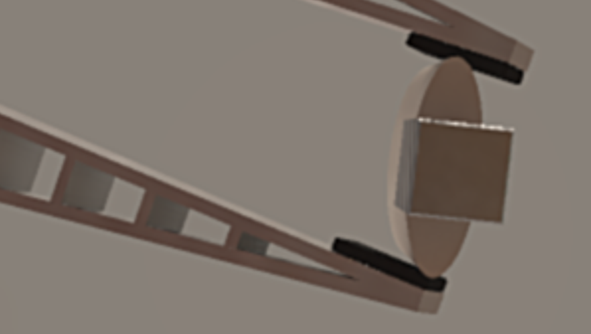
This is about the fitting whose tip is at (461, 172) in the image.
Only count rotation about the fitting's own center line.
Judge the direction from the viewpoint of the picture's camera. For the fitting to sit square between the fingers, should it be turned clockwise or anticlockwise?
clockwise

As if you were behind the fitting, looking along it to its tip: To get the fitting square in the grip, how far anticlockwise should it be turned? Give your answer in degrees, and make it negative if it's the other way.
14
